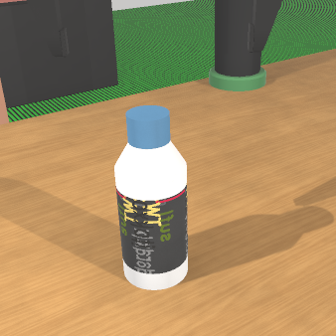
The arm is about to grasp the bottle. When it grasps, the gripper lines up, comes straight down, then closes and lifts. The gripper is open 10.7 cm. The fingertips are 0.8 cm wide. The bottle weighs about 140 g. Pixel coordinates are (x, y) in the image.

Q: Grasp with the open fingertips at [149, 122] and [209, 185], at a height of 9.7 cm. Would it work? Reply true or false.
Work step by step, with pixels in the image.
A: Way in: clear.
The fingers overlap it by 2.7 cm from their tips.
They meet a corner or a slope.
That's too steep for friction to hold.
Answer: false
